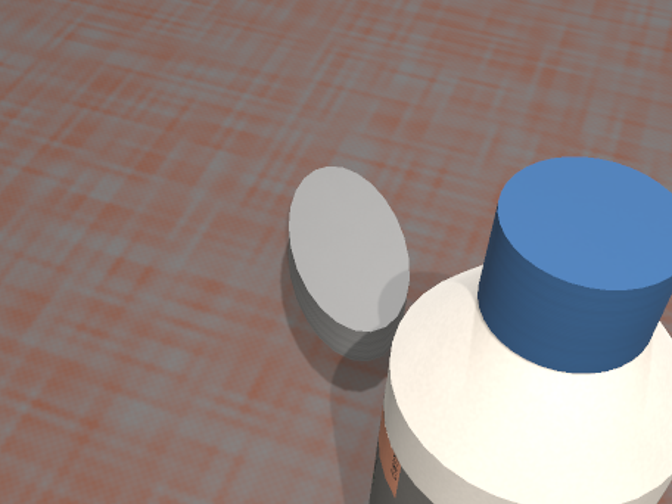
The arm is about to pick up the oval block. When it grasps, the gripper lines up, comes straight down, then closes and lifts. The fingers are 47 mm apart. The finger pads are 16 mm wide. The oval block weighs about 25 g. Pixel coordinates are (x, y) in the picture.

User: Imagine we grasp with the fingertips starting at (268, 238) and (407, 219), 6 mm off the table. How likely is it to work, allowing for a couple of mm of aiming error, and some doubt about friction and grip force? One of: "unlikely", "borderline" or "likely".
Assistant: likely
